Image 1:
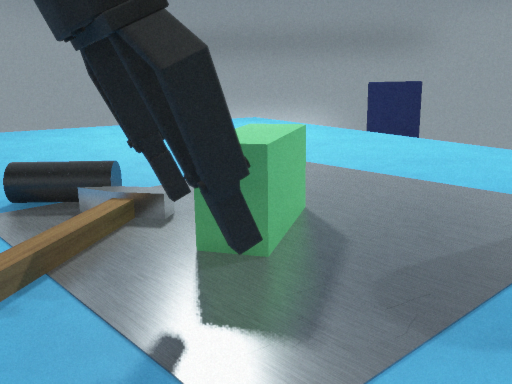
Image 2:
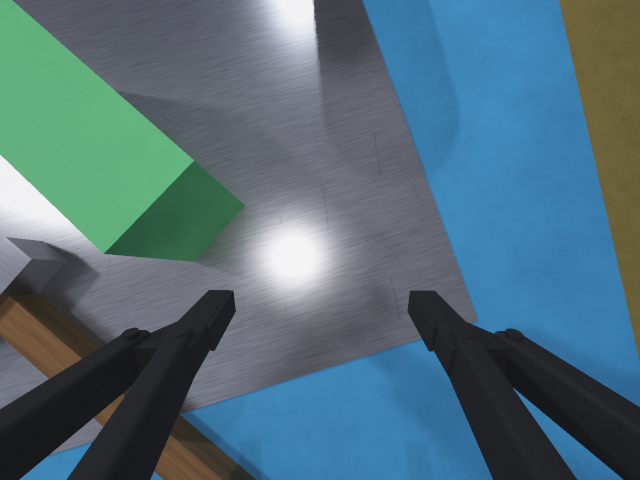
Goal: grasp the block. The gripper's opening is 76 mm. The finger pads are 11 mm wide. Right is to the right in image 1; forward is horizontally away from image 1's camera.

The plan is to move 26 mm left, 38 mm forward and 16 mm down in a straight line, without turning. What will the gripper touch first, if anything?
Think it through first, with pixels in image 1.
Path of the gripper's tip: (207, 214) to (166, 225)
Height above the table: 46 mm to 30 mm
Nothing is in the way.
Answer: Nothing
